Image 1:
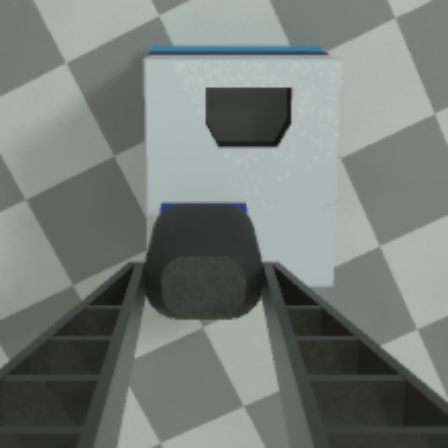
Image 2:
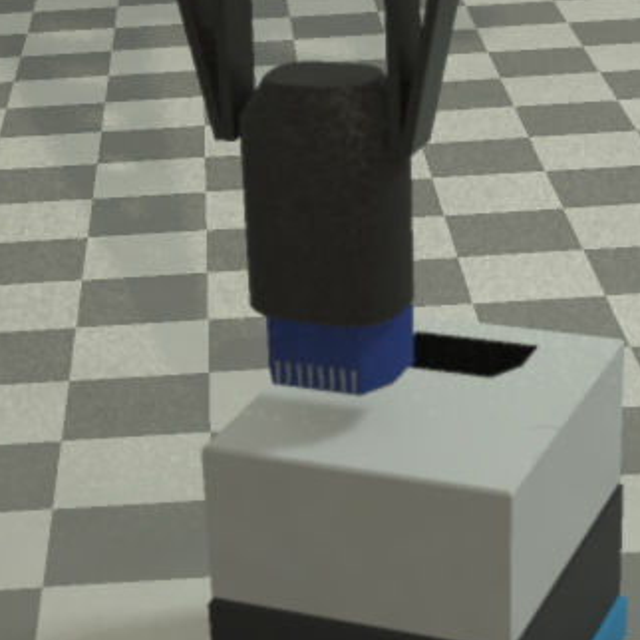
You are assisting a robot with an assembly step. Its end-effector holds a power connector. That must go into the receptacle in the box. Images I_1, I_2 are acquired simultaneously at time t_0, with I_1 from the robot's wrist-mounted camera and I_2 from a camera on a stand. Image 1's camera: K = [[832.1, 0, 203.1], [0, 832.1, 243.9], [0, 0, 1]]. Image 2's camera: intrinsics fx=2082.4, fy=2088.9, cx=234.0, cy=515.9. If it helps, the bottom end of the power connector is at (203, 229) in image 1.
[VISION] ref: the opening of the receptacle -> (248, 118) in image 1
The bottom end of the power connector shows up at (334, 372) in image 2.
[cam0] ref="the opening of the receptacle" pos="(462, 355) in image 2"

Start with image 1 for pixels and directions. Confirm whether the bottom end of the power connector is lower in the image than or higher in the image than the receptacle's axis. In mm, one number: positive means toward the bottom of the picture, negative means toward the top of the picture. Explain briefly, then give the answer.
Tip at (203, 229), receptacle at (248, 118)
Gap along the axis ≈ 6.6 mm
Pushed straight in, it lands at (203, 223)
Its miss has a component of 105.3 px toward the bottom of the picture
Scale that way ≈ 3.98 px/mm
Offset = 105.3 / 3.98 = 26.5 mm
=> 26.5
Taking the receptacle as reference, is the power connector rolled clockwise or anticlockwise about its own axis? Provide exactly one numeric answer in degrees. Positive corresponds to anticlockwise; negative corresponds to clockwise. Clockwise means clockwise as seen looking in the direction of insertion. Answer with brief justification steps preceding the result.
Across its tip, its midline runs from (162, 229) to (245, 229)
Matched to the receptacle, that would run from (162, 229) to (245, 229)
So it's rolled about 0°
=> 0
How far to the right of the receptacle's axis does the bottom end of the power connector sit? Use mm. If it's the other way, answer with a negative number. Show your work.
Tip at (203, 229), receptacle at (248, 118)
Gap along the axis ≈ 6.6 mm
Pushed straight in, it lands at (203, 223)
Its miss has a component of 44.1 px to the left
Scale that way ≈ 4.02 px/mm
Offset = 44.1 / 4.02 = 11.0 mm
=> -11.0
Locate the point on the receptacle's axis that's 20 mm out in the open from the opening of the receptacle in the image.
(253, 128)
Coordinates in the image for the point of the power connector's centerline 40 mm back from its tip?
(203, 278)
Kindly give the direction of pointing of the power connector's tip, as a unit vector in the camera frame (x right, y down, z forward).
[0.00, -0.26, 0.97]
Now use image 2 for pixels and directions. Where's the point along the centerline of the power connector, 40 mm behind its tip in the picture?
(324, 112)
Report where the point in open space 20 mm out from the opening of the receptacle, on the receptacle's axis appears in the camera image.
(461, 236)
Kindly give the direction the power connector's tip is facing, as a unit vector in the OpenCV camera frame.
[0.06, 0.89, 0.46]
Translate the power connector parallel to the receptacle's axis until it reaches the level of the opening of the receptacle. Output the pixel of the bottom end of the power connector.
(335, 412)
